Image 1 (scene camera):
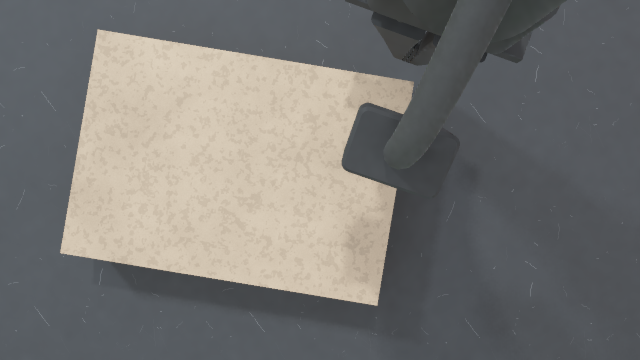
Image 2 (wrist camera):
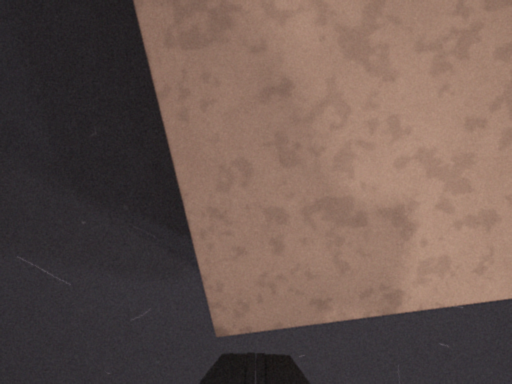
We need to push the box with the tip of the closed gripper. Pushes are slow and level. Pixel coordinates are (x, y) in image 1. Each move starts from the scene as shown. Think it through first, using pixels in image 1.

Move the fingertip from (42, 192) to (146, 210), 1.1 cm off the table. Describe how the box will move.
Center of mass: (243, 168)
Looking along the push, its line passes 4.1 cm right of the center of mass.
Pushing on the right turns it counterclockwise.
Answer: It slides, and turns counterclockwise by about 10° (seen from above).

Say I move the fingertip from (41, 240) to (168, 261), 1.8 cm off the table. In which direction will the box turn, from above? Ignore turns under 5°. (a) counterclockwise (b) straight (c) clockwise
Center of mass: (243, 168)
Looking along the push, its line passes 7.3 cm right of the center of mass.
Pushing on the right turns it counterclockwise.
Answer: a

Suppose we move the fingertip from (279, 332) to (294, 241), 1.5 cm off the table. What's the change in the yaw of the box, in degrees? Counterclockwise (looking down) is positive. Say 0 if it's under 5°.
Center of mass: (243, 168)
Looking along the push, its line passes 4.4 cm right of the center of mass.
Pushing on the right turns it counterclockwise.
Answer: 9
